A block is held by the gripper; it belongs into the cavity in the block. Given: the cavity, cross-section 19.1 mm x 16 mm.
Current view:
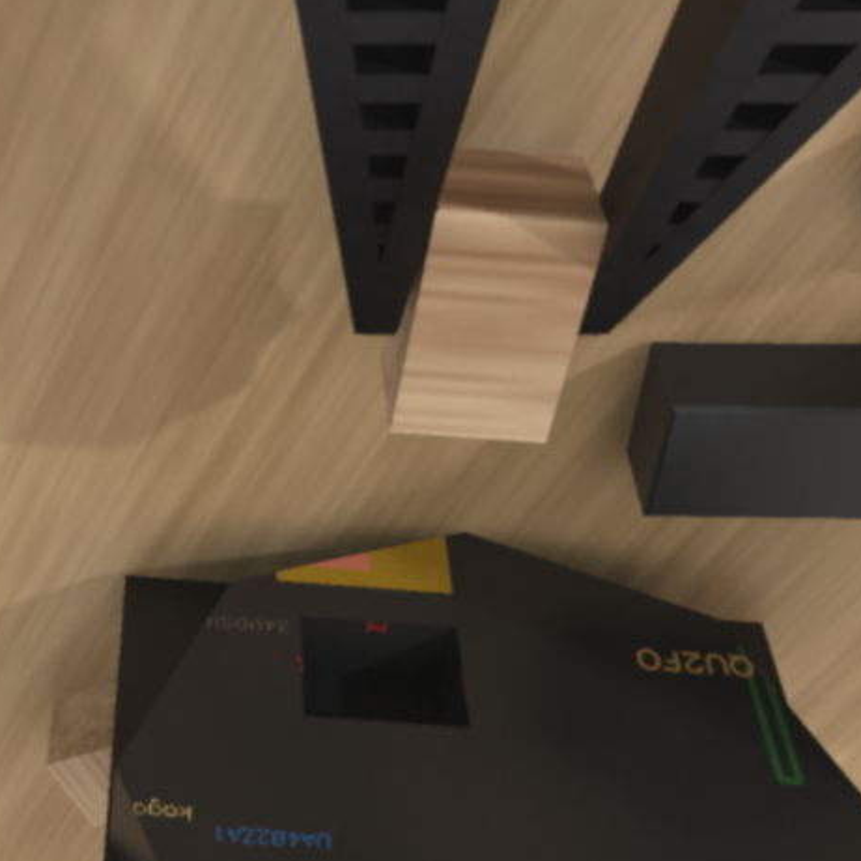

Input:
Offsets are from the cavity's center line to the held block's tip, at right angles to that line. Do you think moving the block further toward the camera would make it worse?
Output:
Yes
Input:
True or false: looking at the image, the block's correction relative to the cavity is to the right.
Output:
False
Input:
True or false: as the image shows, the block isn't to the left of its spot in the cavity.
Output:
True
